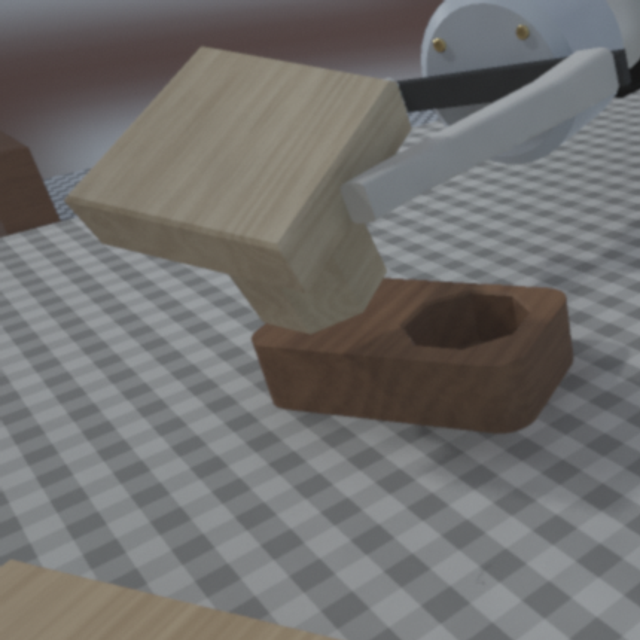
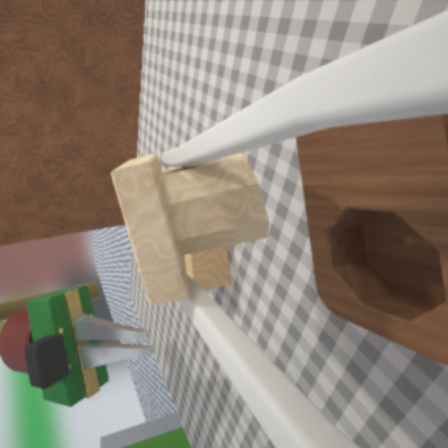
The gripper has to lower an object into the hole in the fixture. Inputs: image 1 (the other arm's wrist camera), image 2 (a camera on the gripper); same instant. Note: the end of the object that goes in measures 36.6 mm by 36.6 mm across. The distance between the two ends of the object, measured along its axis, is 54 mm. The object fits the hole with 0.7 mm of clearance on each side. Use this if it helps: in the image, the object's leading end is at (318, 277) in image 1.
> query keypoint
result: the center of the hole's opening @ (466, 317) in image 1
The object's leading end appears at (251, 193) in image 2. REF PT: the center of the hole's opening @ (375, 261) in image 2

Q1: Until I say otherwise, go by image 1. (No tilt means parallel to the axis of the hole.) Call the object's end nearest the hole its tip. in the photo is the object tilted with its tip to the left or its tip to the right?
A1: right
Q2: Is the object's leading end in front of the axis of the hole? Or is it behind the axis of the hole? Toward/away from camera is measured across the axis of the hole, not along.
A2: in front
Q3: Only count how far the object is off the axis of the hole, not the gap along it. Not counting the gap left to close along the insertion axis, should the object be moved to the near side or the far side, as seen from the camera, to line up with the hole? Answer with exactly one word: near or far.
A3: far
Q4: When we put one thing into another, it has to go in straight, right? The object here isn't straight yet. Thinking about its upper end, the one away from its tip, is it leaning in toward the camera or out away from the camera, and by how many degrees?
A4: In toward the camera, 26 degrees.
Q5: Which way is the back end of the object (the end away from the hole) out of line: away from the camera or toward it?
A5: Toward it
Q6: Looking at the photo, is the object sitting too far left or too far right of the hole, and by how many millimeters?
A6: Too far left, 39.8 mm
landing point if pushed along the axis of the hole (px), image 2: (299, 185)
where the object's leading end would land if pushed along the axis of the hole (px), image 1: (341, 355)
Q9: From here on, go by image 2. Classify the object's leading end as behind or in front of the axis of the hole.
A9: behind
